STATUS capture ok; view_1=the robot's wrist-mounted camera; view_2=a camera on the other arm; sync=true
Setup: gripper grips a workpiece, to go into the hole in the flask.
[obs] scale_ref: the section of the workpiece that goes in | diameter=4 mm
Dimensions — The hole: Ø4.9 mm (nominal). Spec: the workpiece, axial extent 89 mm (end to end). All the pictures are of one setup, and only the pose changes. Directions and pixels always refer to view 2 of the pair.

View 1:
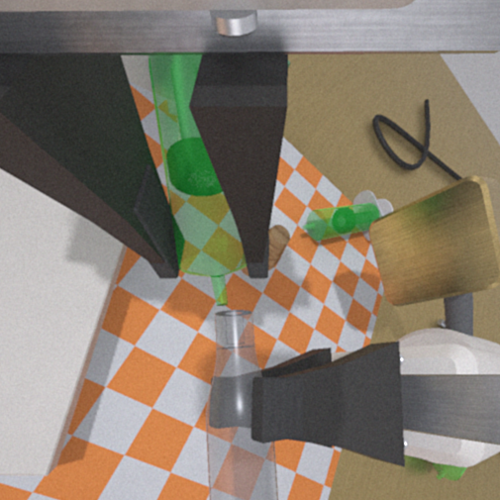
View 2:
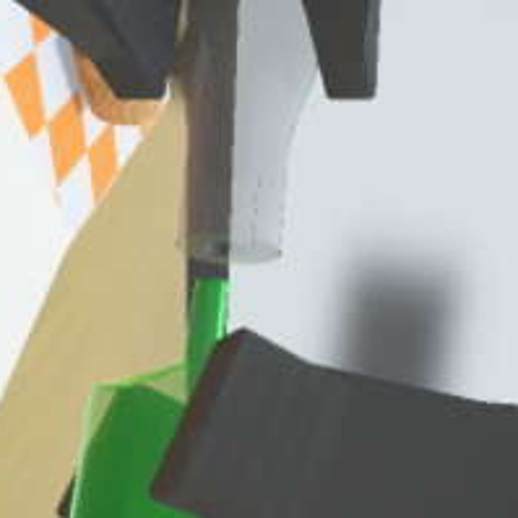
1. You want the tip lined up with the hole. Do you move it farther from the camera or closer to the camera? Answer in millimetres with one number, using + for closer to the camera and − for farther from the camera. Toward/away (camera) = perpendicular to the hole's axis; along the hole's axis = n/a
3

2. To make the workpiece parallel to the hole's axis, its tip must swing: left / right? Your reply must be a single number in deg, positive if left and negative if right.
1.6
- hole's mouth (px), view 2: (228, 249)

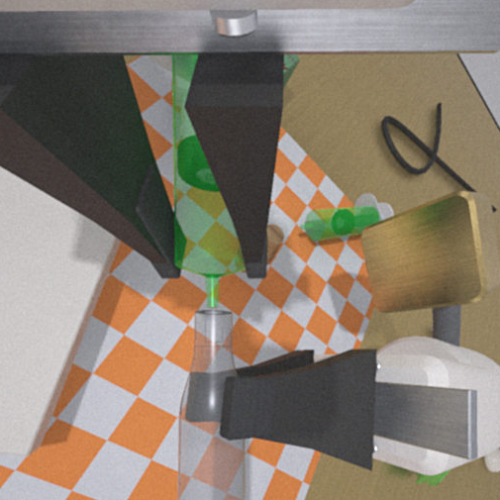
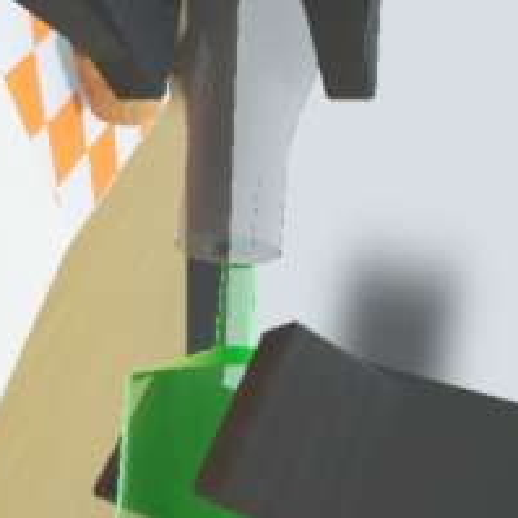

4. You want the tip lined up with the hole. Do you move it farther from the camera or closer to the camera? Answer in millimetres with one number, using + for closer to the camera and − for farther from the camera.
1

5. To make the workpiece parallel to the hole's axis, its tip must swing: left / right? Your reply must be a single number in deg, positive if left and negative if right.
-2.8
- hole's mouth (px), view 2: (228, 249)
